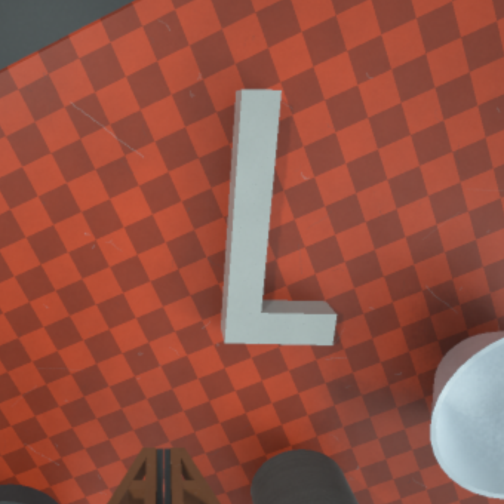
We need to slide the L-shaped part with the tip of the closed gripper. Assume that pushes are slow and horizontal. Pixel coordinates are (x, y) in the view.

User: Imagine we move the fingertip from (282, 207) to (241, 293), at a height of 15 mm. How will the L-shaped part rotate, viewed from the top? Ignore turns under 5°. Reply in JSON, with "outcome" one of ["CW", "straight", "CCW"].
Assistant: {"outcome": "straight"}

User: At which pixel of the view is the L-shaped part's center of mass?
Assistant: (258, 247)

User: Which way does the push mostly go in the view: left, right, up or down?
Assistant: down
